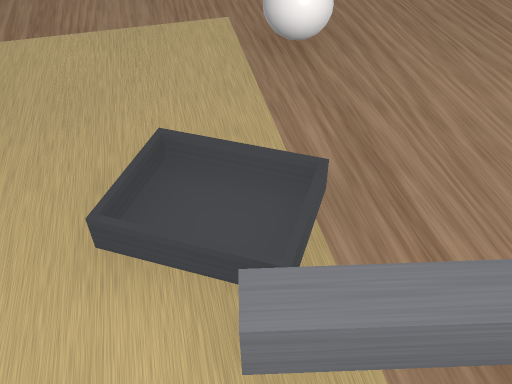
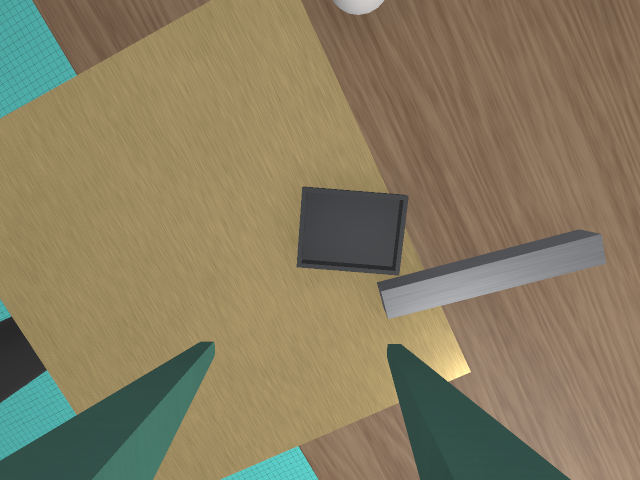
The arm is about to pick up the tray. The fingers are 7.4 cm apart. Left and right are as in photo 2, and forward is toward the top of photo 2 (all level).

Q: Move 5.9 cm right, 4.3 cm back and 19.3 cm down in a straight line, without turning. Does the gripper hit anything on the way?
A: Yes.
